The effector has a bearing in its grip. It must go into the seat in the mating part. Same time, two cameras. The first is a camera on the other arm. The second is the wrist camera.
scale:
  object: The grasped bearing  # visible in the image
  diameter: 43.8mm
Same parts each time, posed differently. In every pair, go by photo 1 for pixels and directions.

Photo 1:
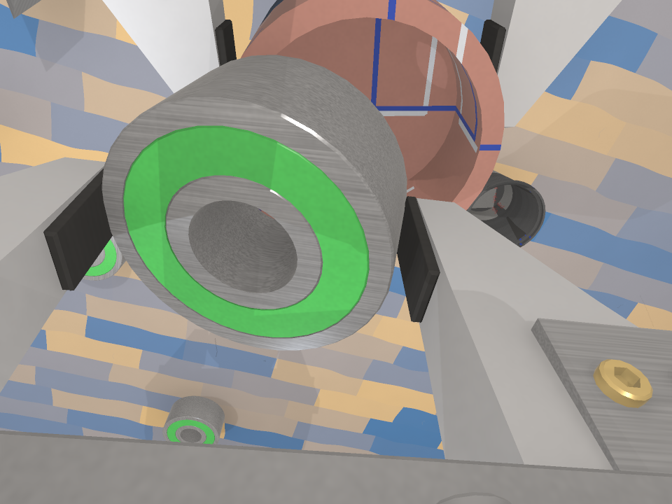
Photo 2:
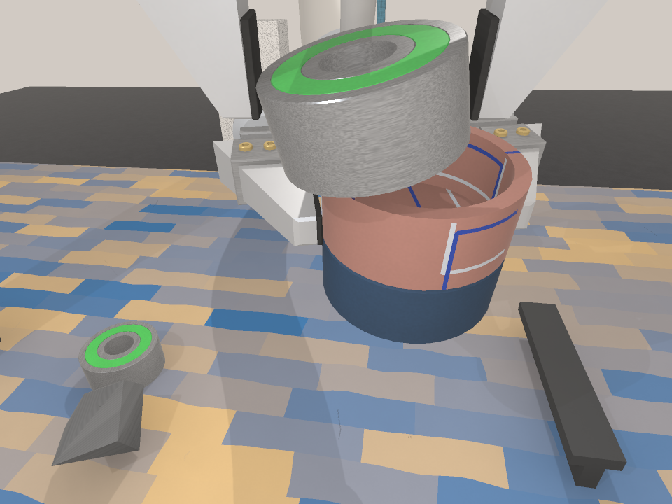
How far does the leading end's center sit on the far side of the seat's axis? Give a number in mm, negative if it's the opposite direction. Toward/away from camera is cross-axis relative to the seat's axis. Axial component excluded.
4.0

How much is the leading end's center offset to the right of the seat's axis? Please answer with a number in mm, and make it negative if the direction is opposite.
-13.8

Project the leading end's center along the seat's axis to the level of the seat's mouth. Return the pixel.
[287, 166]

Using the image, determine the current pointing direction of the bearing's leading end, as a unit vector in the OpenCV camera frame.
[0.22, -0.60, 0.77]

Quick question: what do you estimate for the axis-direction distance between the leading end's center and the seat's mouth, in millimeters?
6.8 mm

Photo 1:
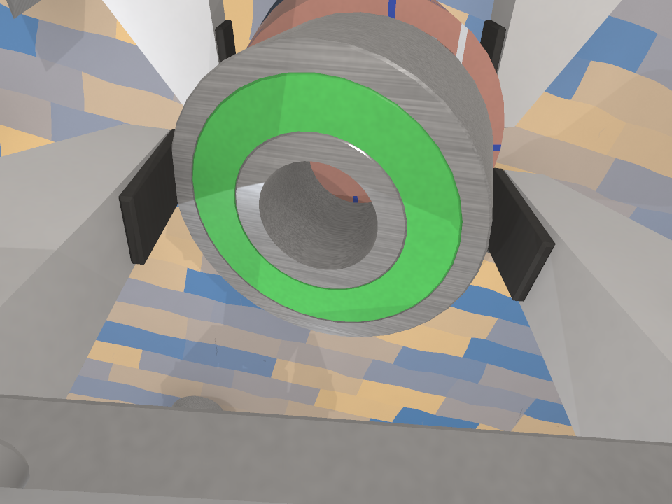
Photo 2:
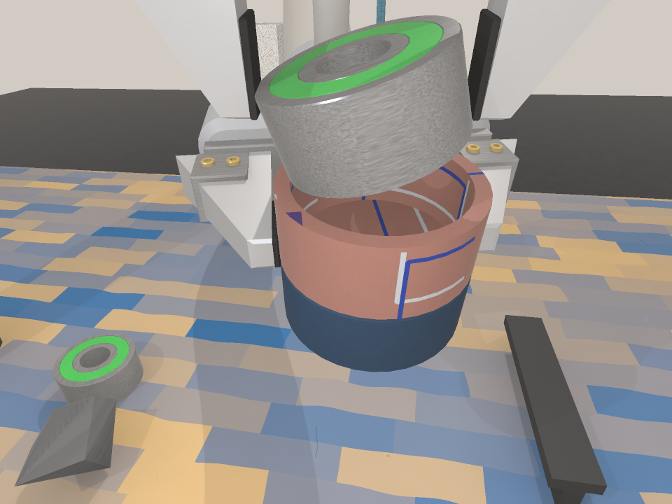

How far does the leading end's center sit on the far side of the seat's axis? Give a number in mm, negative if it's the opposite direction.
-2.6

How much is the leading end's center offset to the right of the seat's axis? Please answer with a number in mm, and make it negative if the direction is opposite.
-1.2

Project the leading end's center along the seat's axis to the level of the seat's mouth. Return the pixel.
[353, 137]

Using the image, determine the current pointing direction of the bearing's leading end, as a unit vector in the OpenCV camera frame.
[0.30, -0.57, 0.77]

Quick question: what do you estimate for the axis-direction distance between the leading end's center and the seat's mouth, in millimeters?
8.6 mm
